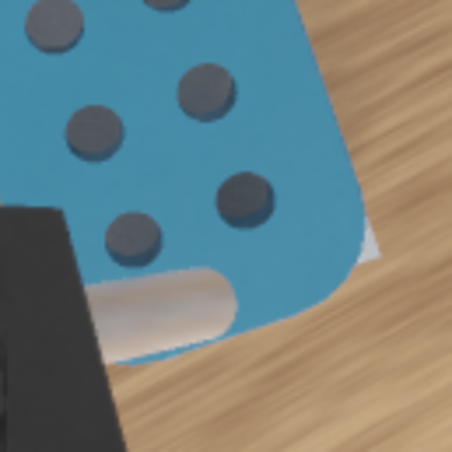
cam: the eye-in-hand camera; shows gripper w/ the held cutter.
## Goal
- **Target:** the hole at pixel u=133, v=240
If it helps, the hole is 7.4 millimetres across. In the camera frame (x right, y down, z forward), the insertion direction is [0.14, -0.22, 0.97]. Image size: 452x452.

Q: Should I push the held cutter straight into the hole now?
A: Not yet. Swing the held cutter's tail end 28° to the right and 7° toward the bottom of the picture, pivoting on its leading end. Move the held cutter 1.9 mm to the left and 9.4 mm toward the bottom of the picture. Then slide it straight in.
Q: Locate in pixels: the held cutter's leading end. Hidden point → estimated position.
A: (204, 303)
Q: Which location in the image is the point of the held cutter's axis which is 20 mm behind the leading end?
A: (105, 323)
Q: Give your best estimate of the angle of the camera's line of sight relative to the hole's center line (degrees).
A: 12°
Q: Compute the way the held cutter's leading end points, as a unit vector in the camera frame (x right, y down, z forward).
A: [0.59, -0.06, 0.81]
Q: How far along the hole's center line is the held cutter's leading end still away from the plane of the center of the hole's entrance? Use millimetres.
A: Unclear when looking along the axis: about 63 to 88 mm. A look from the side would help.
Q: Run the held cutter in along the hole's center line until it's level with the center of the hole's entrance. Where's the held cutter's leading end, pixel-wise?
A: (152, 168)
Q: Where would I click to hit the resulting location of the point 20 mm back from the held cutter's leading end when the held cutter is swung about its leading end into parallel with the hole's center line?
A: (227, 363)
